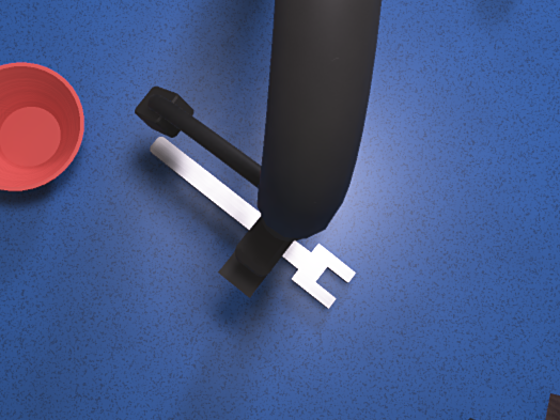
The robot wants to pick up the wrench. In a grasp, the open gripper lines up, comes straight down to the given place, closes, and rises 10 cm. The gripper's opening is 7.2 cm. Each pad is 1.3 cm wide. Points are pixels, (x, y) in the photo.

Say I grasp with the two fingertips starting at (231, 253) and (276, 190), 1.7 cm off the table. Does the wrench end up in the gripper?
No
